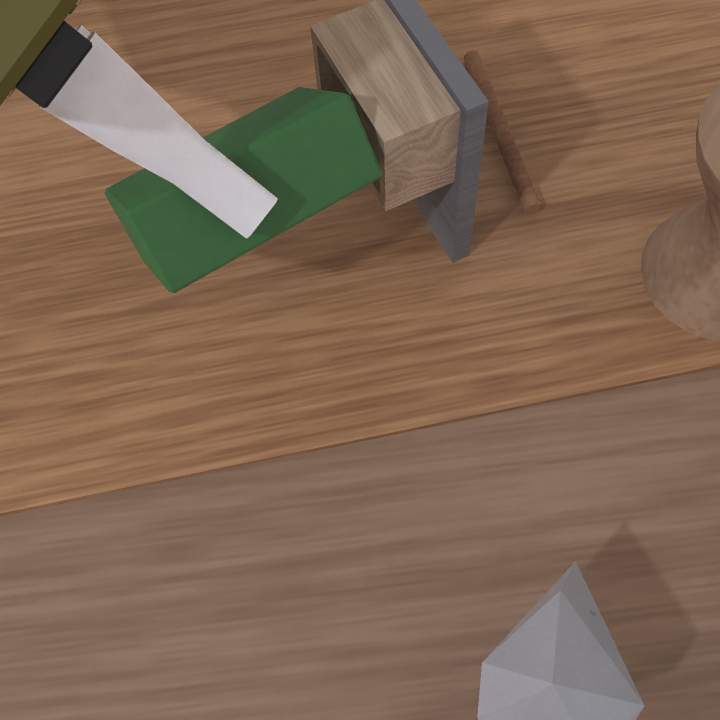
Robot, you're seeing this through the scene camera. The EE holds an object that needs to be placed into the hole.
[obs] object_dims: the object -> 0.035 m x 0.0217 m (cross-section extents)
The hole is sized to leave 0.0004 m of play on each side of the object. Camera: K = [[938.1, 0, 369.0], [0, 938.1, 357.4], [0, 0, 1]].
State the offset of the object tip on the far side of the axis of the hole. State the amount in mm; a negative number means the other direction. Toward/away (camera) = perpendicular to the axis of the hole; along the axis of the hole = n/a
-8
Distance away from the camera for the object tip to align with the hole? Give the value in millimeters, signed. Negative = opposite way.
8
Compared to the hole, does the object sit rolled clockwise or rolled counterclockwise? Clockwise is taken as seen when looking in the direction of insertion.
Counterclockwise
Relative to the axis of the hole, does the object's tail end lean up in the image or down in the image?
Down
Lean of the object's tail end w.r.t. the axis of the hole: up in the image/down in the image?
Down
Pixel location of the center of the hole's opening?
(348, 120)
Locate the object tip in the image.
(340, 128)
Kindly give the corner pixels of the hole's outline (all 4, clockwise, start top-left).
(316, 42), (378, 141), (380, 196), (322, 101)
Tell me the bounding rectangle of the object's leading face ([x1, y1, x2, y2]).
[302, 88, 382, 172]
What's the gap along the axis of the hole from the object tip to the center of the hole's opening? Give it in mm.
5 mm
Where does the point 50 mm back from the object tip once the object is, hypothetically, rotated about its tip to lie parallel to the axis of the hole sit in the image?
(153, 206)
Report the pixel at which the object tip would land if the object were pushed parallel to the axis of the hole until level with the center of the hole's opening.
(358, 121)
